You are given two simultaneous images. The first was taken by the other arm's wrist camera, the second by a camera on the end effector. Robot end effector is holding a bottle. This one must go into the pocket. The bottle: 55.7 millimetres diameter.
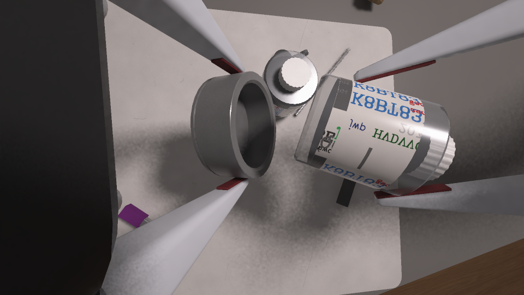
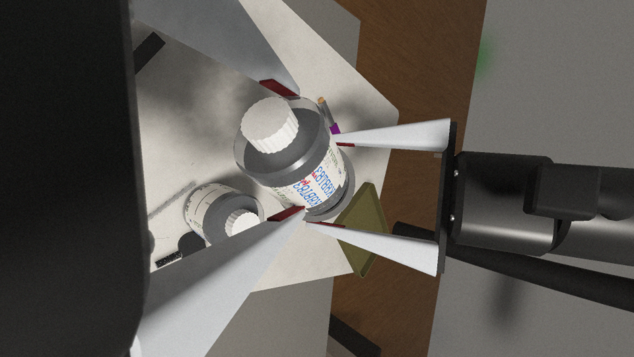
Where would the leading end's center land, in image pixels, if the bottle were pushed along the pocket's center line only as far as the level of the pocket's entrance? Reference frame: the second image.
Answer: (319, 184)
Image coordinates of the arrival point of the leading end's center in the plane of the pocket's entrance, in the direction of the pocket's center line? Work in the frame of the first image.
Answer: (255, 121)
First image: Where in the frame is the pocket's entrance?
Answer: (258, 126)
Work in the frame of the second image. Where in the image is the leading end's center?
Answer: (312, 181)
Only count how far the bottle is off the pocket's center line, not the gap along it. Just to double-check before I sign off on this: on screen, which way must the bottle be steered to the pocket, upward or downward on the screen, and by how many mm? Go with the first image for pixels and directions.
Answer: Downward, 3.7 mm
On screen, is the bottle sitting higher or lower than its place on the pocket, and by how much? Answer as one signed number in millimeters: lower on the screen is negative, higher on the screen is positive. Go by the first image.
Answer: +3.7 mm
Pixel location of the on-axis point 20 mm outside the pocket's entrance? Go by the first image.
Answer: (285, 125)
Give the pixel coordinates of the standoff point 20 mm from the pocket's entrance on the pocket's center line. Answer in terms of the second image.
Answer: (309, 178)
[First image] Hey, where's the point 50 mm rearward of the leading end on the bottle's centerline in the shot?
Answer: (388, 143)
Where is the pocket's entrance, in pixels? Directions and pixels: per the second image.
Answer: (313, 180)
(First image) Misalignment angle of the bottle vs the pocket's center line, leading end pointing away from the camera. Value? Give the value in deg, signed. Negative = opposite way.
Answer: -12
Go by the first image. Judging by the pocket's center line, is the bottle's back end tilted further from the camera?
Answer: yes
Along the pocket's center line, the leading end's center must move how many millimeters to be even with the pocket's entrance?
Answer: 36.1 mm
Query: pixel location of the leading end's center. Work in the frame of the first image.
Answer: (307, 118)
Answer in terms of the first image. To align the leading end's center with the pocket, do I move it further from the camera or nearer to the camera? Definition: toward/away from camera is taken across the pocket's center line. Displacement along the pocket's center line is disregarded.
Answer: further
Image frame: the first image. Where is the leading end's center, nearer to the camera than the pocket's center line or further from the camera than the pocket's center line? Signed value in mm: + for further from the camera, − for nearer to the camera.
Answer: -5.5
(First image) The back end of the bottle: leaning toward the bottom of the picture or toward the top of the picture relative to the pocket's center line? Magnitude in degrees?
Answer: down, 20°
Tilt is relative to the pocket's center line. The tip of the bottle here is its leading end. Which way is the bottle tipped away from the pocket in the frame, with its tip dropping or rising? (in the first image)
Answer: rising
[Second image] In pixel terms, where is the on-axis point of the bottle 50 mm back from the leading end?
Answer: (285, 145)
